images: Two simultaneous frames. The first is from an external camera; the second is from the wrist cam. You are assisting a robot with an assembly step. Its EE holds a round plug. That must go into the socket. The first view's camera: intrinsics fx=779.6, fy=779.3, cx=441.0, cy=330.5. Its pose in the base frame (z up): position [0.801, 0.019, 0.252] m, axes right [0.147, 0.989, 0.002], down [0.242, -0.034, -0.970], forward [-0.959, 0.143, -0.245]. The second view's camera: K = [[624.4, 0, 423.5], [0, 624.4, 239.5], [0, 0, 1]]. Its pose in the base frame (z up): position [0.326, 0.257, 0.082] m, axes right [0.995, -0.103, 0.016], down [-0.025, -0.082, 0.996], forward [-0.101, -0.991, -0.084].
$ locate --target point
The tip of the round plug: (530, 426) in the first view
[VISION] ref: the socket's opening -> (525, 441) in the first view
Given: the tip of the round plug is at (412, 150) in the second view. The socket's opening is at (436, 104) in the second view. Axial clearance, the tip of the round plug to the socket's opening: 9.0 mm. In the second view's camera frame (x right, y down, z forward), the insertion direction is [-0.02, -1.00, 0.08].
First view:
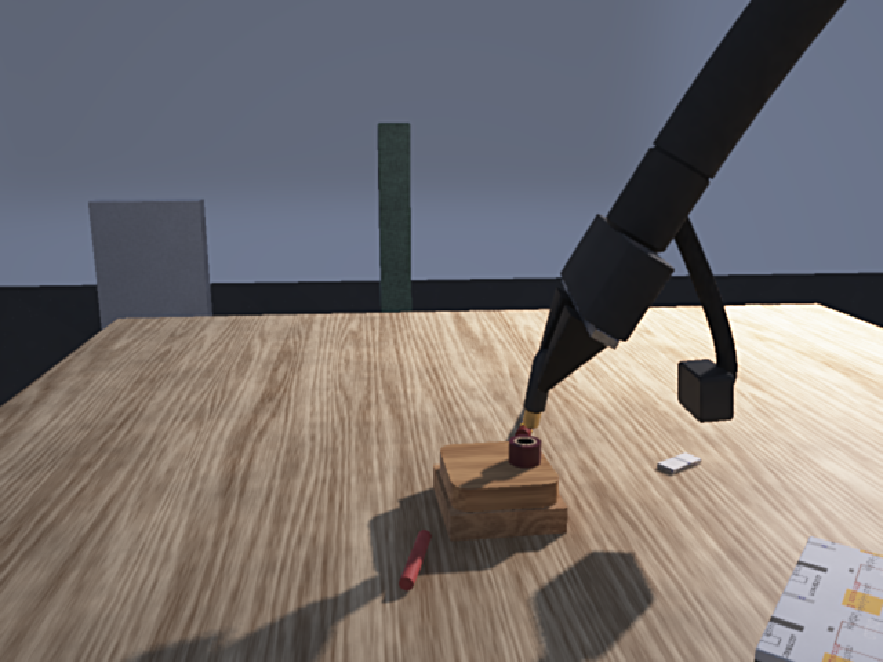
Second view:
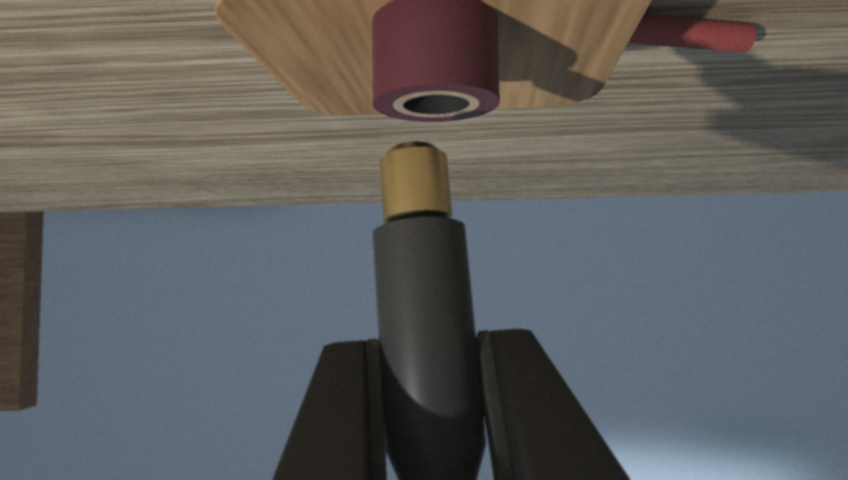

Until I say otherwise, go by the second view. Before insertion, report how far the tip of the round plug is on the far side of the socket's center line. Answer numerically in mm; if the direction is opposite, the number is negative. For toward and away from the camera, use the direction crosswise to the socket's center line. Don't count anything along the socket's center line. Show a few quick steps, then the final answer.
The second view: tip at (412, 150), socket at (436, 104)
The first view: tip at (530, 426), socket at (525, 441)
Let g be the gap along the axis, d the offset away from the second view's camera, and s the offset to the right in the second view
s ≈ -4.2 mm
In the second view it looks 7.5 mm out along the axis: 0.96 g + 0.29 d + 0.01 s = 7.5
In the first view it looks 3.0 mm across the axis (right is positive): -0.99 d + 0.16 s = 3.0
Solving: g = 9.0 mm, d = -3.7 mm
Answer: -3.7
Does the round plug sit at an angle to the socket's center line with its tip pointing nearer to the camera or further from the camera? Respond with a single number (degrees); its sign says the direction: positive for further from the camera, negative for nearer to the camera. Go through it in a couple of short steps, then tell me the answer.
If it were straight, the round plug would be seen about 77° from end-on
It's seen about 68° from end-on
Its back end leans 77 - 68 = 9° nearer to the camera, so its tip points further from the camera
Answer: 9
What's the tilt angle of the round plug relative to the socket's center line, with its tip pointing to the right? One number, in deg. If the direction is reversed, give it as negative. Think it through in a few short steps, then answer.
Tip at (412, 150)
50 mm back along its center line: (437, 460)
If it were straight, that would be at (417, 452)
The difference has a component of 20.3 px to the right
At about 6.38 px/mm, that's 20.3 / 6.38 = 3.2 mm
Its back end leans asin(3.2 / 50) = 4° that way, so its tip points to the left
Answer: -4
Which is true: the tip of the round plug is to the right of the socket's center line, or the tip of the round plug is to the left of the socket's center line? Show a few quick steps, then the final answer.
Tip at (412, 150), socket at (436, 104)
Gap along the axis ≈ 9.0 mm
Pushed straight in, it lands at (411, 98)
Its miss has a component of 24.4 px to the left
Scale that way ≈ 5.75 px/mm
Offset = 24.4 / 5.75 = 4.2 mm
Answer: left
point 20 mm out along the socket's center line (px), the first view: (526, 413)
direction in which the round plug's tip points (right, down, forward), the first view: [-0.16, 0.94, 0.30]
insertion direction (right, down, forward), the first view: [0.00, 0.97, 0.24]
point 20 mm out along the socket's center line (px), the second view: (438, 217)
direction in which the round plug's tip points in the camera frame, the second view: [-0.08, -0.97, 0.24]
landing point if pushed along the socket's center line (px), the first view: (529, 438)
